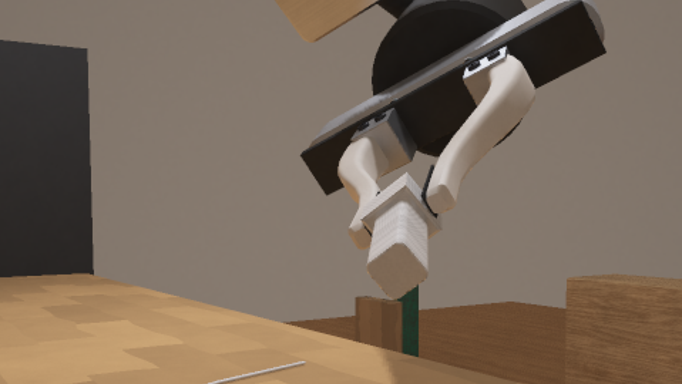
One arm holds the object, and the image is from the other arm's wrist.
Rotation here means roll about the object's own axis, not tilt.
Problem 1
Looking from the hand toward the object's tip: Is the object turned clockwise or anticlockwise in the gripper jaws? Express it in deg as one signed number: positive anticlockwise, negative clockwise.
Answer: -9

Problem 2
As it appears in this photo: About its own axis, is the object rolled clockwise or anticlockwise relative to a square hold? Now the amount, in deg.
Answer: Anticlockwise, 9°

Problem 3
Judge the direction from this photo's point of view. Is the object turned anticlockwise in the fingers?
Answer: Yes
